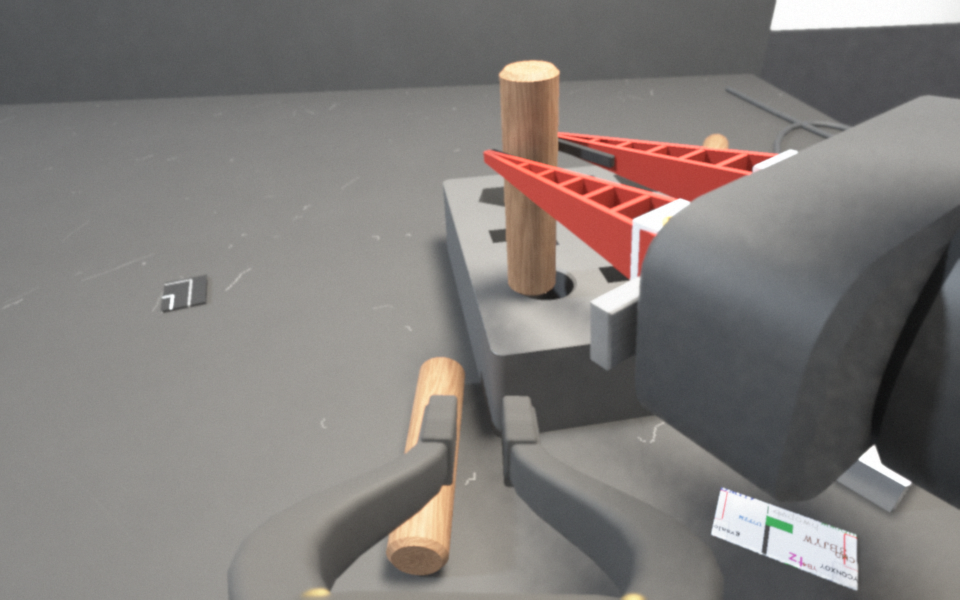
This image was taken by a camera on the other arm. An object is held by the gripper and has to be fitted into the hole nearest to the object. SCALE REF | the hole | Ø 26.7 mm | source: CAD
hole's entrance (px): [544, 282]
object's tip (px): [531, 284]
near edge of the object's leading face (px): [531, 295]
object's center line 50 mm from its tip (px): [530, 179]
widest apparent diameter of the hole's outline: 59 px
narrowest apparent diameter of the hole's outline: 32 px
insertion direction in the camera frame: [0.03, 0.83, 0.56]
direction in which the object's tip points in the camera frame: [0.06, 0.81, 0.58]
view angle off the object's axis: 56°
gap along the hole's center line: 1.9 mm
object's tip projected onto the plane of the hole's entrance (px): [531, 288]
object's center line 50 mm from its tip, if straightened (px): [534, 178]
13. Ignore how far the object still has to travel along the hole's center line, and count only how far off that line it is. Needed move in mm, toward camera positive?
-5.3 mm
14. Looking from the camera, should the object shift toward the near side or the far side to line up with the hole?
Far side
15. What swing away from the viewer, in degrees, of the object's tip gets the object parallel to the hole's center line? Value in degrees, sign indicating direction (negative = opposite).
-1
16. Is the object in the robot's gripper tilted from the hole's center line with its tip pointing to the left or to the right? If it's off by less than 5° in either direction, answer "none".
none
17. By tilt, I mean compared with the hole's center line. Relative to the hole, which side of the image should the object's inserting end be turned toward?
Left
